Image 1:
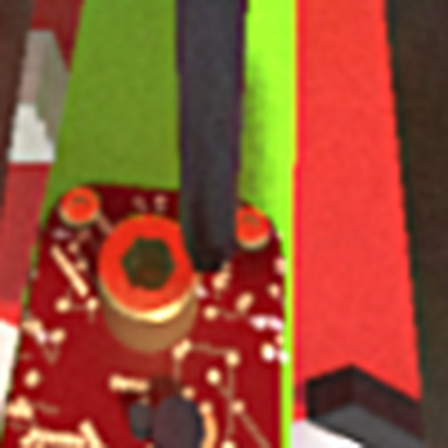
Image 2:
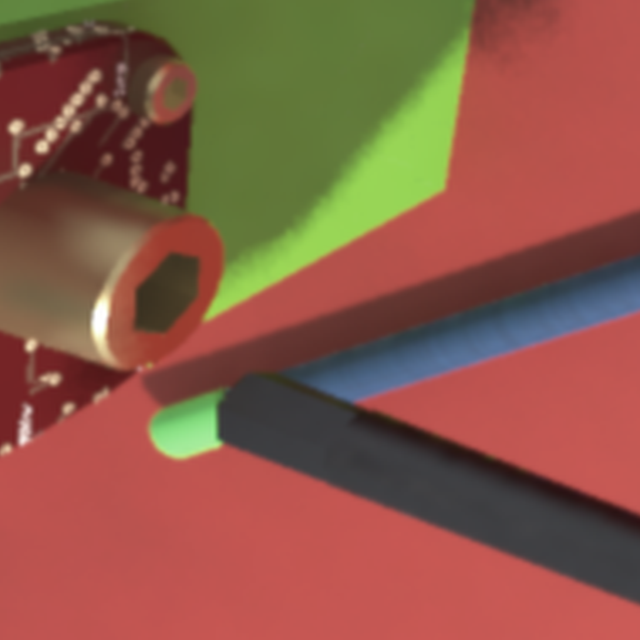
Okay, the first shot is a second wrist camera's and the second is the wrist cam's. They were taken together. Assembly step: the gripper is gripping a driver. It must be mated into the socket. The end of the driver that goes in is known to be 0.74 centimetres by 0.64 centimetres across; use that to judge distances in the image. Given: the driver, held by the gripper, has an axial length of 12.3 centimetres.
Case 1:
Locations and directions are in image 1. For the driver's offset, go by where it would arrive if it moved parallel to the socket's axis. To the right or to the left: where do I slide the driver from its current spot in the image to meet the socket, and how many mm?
To the left, 8 mm

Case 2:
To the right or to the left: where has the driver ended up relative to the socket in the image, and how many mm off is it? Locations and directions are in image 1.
To the right, 8 mm

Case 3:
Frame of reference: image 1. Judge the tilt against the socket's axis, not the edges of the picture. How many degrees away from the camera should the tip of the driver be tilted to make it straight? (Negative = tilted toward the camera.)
-5°

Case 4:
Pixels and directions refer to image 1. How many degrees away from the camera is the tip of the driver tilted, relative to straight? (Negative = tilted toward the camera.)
5°

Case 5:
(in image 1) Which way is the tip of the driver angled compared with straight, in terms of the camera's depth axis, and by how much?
Away from the camera, 5°

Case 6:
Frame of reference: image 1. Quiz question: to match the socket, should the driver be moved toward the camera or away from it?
Away from it
